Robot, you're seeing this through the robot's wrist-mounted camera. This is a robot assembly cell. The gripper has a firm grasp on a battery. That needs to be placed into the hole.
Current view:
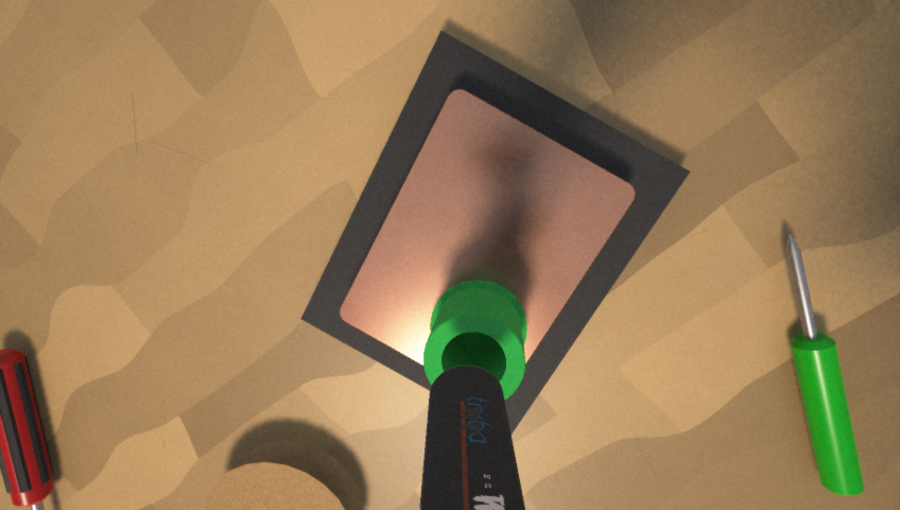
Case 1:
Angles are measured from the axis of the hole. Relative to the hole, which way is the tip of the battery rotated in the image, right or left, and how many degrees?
Left, 7 degrees
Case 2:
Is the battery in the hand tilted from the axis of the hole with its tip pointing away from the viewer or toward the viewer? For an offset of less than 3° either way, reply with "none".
Toward
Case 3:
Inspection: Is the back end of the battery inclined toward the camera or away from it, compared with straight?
The back end is inclined 4° away from the camera.
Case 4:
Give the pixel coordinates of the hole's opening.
[473, 362]
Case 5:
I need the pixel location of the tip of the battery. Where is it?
[466, 396]
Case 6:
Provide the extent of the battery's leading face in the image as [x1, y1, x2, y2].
[429, 364, 502, 427]
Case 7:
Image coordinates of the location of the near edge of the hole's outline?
[477, 332]
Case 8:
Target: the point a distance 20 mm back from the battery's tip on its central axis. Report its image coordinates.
[469, 456]
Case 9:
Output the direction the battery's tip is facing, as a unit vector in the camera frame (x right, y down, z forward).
[0.00, -0.28, 0.96]
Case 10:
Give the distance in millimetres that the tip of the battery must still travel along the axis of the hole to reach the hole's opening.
19.7 mm
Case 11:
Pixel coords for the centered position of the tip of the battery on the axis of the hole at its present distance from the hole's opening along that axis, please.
[468, 398]
